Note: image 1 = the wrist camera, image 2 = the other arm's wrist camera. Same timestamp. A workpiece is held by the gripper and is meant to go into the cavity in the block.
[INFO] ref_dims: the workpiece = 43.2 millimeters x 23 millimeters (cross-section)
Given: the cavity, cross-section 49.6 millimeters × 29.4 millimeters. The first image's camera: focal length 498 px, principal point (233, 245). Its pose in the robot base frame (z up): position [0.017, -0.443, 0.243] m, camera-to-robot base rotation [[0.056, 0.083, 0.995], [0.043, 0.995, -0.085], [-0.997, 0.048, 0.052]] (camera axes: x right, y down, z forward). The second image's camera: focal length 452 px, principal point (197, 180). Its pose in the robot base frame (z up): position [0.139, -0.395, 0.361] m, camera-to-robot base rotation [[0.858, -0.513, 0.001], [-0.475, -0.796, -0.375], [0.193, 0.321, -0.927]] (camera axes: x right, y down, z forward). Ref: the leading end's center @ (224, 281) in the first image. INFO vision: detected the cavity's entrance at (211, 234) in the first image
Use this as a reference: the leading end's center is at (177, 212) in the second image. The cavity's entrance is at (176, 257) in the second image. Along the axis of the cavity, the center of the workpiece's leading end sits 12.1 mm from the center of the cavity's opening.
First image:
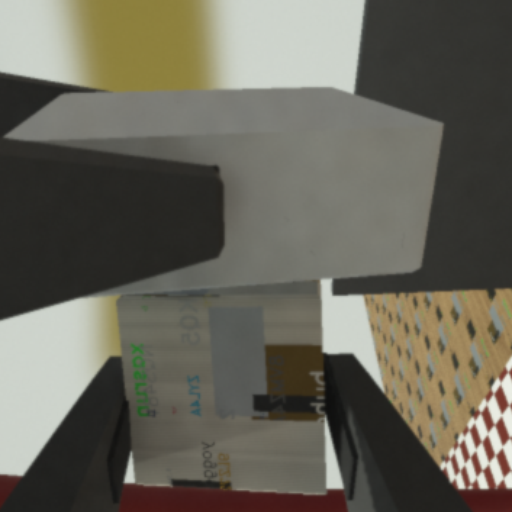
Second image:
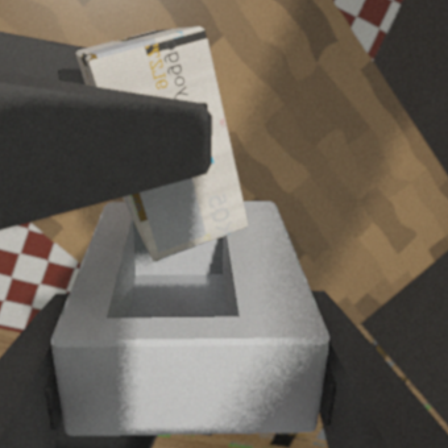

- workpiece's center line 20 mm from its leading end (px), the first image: (229, 364)
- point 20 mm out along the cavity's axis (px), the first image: (213, 313)
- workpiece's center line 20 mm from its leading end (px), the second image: (157, 142)
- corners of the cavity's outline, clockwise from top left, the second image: (132, 216), (223, 215), (239, 316), (106, 318)
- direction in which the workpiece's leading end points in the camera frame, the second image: [0.23, 0.90, 0.36]
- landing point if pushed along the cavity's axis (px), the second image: (177, 251)
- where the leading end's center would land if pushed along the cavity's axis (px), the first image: (223, 232)

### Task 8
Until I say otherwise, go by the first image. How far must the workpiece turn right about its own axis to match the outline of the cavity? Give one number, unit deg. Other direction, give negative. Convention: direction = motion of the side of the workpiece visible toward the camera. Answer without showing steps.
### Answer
+17

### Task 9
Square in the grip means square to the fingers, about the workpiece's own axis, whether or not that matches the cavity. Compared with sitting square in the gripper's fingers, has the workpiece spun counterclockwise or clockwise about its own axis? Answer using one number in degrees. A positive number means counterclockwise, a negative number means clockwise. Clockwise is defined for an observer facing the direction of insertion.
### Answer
+10

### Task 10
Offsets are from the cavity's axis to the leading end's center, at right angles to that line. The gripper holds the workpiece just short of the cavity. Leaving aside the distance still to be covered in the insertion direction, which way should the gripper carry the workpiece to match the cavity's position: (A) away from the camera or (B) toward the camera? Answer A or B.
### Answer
B

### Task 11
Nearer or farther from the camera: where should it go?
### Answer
nearer

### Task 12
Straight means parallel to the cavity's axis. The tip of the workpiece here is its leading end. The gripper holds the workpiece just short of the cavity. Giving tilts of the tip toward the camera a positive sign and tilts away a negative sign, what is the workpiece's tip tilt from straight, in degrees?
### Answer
-13°

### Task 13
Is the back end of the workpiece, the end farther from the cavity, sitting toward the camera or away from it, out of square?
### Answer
Toward the camera

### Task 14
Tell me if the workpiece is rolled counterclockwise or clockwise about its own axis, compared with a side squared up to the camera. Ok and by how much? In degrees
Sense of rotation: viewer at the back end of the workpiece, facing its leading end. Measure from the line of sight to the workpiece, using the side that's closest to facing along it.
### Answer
11° counterclockwise

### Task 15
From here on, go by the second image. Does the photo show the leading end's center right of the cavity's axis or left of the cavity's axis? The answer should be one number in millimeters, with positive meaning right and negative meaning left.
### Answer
0
